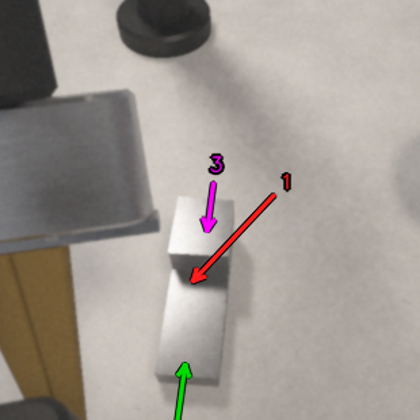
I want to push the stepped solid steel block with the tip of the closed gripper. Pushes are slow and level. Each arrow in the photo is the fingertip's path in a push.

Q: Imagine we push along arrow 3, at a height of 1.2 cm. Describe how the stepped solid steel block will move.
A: It slides along with almost no turn.

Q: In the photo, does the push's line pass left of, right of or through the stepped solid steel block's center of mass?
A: Through it

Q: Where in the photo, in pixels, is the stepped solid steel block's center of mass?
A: (200, 275)

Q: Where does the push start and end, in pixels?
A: From (213, 183) to (207, 230)
